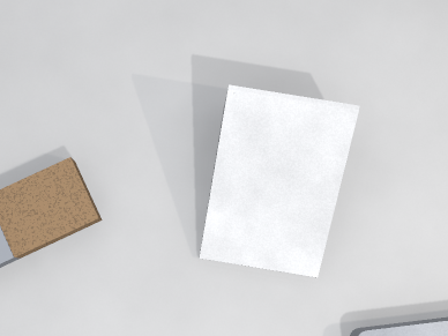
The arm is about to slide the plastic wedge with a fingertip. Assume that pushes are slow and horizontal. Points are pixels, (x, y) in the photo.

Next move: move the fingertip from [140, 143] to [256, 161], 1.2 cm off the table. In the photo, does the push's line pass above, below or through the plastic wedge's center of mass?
Through it

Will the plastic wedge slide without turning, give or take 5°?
Yes.
